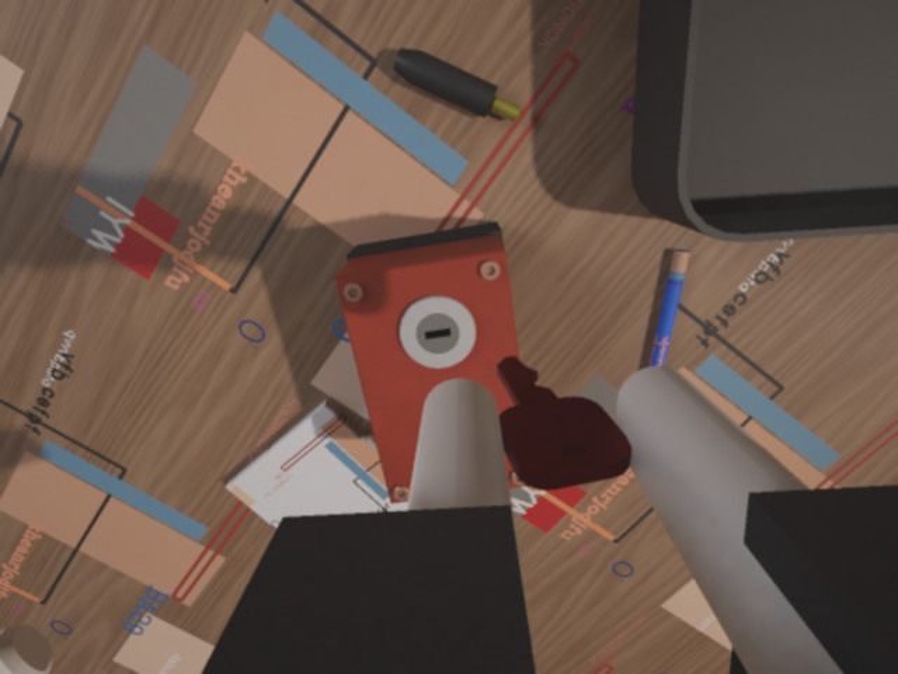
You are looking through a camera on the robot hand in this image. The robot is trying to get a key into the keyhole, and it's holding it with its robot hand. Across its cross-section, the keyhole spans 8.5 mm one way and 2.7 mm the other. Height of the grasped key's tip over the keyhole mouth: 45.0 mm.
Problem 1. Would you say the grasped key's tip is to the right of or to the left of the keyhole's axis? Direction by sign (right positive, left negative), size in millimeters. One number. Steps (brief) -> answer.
Tip at (509, 360), keyhole at (437, 333)
Gap along the axis ≈ 45.0 mm
Pushed straight in, it lands at (496, 304)
Its miss has a component of 60.0 px right
Scale that way ≈ 3.15 px/mm
Offset = 60.0 / 3.15 = 19.0 mm
Answer: 19.0
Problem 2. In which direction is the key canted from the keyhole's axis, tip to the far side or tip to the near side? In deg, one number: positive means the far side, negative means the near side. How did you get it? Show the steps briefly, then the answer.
Tip at (509, 360)
30 mm back along its center line: (559, 437)
If it were straight, that would be at (526, 426)
The difference has a component of 14.6 px to the far side
At about 4.83 px/mm, that's 14.6 / 4.83 = 3.0 mm
Its back end leans asin(3.0 / 30) = 6° that way, so its tip points to the near side
Answer: -6
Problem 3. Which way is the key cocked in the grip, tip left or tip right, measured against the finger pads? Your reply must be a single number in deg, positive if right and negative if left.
-12
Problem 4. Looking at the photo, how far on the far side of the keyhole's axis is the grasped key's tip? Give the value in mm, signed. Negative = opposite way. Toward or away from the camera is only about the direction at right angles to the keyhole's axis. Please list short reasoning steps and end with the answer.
Tip at (509, 360), keyhole at (437, 333)
Gap along the axis ≈ 45.0 mm
Pushed straight in, it lands at (496, 304)
Its miss has a component of 25.7 px to the near side
Scale that way ≈ 2.98 px/mm
Offset = 25.7 / 2.98 = 8.6 mm
Answer: -8.6
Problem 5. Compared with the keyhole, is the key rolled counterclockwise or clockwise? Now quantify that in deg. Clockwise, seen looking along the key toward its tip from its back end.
clockwise, 5°
